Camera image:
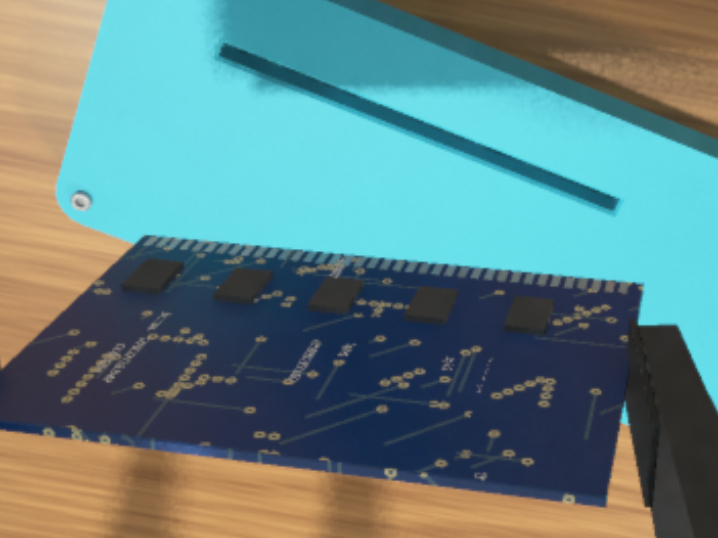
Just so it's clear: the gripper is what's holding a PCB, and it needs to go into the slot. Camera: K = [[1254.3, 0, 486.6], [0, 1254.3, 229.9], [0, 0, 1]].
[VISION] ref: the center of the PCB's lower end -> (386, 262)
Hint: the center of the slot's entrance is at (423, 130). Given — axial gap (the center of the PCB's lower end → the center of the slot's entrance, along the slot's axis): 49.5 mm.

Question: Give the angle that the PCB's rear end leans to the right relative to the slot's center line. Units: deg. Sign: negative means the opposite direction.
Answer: -9
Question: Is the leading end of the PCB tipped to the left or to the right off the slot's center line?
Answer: Right
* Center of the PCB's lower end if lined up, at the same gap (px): (395, 260)
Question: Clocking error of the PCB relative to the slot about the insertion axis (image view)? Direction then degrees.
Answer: CCW 22 deg
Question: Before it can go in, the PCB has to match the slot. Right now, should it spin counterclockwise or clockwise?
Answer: clockwise
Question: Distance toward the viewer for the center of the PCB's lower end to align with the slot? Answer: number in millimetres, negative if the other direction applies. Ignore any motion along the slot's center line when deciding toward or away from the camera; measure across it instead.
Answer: +0.6
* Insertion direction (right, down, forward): [0.04, -0.47, 0.88]
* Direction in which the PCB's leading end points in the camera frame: [0.19, -0.40, 0.89]
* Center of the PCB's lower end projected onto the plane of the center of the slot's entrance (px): (416, 131)
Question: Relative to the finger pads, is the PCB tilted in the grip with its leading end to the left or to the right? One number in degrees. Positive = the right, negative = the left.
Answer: +12
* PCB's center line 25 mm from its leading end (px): (338, 341)
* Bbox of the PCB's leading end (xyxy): [155, 235, 632, 291]
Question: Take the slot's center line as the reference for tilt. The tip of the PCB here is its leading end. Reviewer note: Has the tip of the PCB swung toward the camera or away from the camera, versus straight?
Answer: The tip has swung 2° away from the camera.
